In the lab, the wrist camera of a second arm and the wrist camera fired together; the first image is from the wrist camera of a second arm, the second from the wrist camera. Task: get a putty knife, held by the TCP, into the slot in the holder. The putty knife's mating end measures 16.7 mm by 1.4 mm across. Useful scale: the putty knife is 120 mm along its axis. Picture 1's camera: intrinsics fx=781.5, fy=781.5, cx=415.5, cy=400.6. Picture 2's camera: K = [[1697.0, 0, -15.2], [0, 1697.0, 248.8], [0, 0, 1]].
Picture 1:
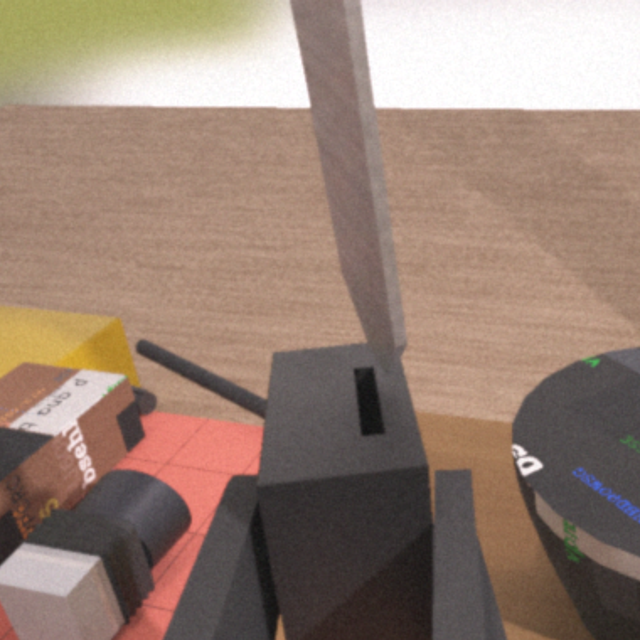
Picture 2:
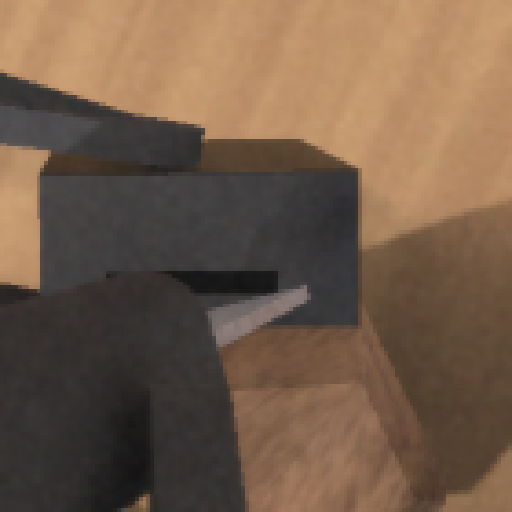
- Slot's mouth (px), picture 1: [368, 398]
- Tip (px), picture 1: [381, 361]
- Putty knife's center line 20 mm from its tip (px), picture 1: [356, 207]
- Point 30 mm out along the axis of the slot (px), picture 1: [337, 119]
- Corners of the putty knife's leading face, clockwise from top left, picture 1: [370, 349], [375, 348], [393, 374], [388, 376]
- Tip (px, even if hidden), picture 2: [241, 305]
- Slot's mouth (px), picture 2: [192, 283]
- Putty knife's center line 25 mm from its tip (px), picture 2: [188, 330]
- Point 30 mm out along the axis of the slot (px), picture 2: [208, 331]
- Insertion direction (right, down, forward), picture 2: [0.07, -0.12, 0.99]
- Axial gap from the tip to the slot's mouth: 2 mm
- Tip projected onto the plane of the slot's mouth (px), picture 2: [239, 302]
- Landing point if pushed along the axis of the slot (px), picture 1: [383, 378]
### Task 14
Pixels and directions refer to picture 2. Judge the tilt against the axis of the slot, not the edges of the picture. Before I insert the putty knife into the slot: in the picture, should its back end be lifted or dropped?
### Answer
Dropped
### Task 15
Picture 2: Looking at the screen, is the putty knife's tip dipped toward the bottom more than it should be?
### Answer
Yes
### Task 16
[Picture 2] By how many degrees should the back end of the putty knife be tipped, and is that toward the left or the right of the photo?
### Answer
15°, toward the right.
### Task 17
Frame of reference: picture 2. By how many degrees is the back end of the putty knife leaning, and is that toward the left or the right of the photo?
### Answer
15°, toward the left.
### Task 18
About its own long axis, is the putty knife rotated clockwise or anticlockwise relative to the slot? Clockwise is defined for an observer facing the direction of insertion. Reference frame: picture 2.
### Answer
Anticlockwise
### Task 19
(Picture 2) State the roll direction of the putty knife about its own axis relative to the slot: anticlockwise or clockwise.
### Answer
Anticlockwise
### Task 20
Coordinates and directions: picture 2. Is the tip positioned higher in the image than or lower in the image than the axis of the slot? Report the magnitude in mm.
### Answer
Lower, 2 mm
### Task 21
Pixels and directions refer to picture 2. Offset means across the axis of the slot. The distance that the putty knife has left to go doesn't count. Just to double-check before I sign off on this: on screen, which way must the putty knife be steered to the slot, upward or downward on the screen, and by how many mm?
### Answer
Upward, 2 mm
